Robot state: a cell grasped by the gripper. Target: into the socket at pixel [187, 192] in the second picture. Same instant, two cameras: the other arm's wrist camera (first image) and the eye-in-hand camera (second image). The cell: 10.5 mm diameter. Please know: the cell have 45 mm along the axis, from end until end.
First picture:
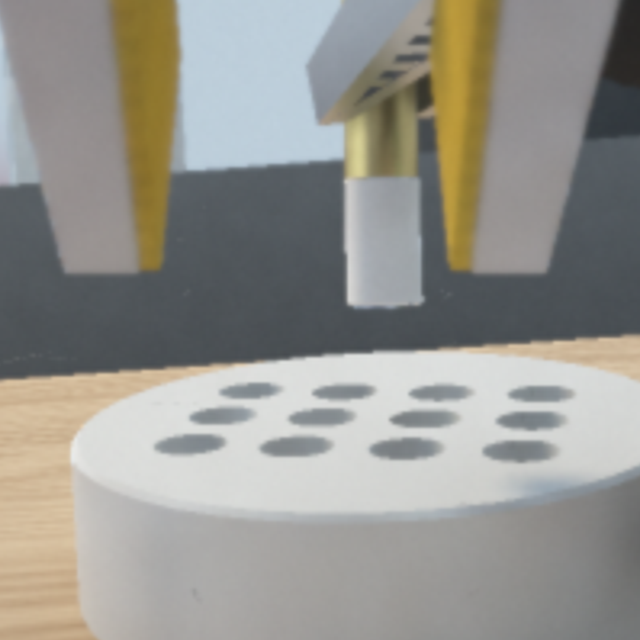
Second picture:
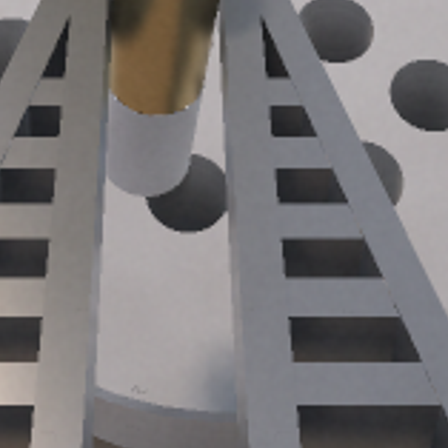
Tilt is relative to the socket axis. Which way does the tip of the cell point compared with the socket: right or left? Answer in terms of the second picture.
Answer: Left
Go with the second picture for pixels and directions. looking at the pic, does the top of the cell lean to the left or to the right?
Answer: right
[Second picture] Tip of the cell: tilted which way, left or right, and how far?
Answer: 5° to the left
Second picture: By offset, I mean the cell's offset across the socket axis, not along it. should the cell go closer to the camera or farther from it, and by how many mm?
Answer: farther from the camera, 5 mm
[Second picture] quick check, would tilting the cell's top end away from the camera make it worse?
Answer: yes
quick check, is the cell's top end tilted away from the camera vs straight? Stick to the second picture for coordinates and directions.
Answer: yes
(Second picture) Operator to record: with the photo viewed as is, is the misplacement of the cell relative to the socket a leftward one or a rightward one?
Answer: Leftward
